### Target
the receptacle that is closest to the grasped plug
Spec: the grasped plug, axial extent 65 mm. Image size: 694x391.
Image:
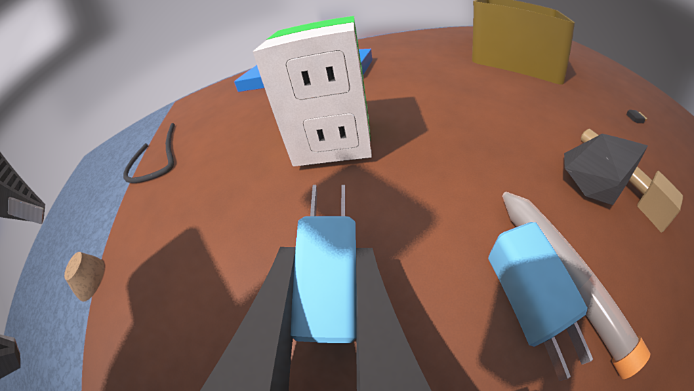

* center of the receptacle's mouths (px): (331, 133)
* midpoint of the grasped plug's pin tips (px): (329, 188)
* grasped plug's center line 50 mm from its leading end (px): (325, 302)
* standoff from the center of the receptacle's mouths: 44.4 mm
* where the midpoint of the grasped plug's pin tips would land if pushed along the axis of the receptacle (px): (334, 134)
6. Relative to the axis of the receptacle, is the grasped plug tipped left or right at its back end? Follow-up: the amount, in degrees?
right, 3 degrees
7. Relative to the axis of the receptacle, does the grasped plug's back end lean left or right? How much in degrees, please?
right, 3 degrees
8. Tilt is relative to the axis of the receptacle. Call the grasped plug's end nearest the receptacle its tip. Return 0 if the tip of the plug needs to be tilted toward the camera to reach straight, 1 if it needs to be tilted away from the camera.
1
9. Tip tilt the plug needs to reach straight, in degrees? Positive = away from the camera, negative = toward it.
+12°
